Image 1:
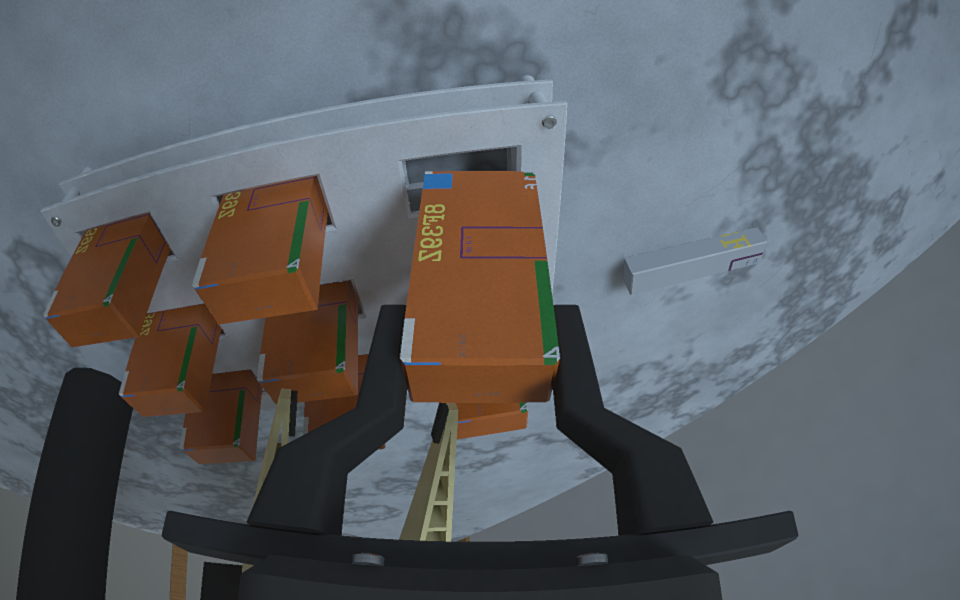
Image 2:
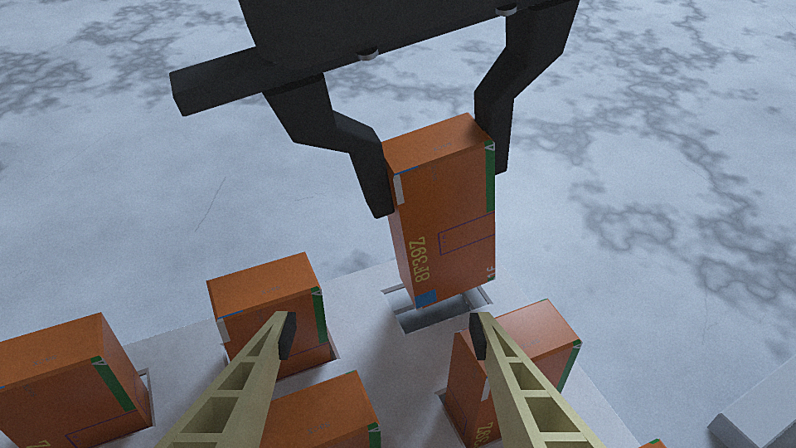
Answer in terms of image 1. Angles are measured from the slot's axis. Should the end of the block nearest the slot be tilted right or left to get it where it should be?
left
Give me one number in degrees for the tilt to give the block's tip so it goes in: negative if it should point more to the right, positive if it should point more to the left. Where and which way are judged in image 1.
+8°
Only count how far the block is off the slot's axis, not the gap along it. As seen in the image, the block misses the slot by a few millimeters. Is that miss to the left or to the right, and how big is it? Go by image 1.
To the right, 4 mm
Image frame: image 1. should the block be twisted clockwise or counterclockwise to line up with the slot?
counterclockwise
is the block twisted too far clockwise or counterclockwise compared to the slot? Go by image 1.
clockwise
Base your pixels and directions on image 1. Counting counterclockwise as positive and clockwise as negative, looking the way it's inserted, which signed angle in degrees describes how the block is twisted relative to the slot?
-3°
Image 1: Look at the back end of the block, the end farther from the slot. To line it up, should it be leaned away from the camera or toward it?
Away
